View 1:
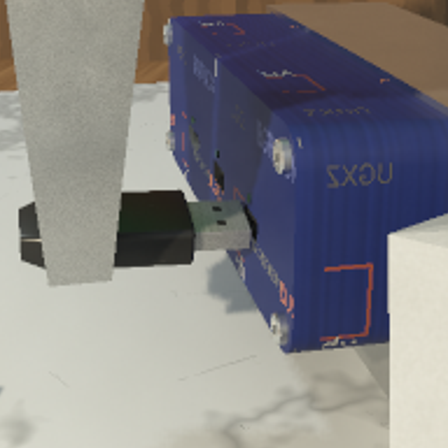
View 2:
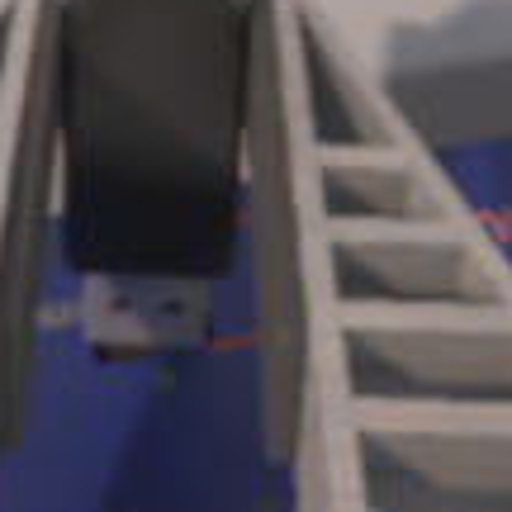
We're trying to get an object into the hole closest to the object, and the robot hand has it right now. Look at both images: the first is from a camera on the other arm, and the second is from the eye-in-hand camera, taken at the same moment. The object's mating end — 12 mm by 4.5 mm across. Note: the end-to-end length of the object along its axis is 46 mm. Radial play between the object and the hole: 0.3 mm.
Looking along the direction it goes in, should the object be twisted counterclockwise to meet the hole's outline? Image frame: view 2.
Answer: Yes.
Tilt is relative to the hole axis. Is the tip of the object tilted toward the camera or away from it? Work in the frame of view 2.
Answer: away
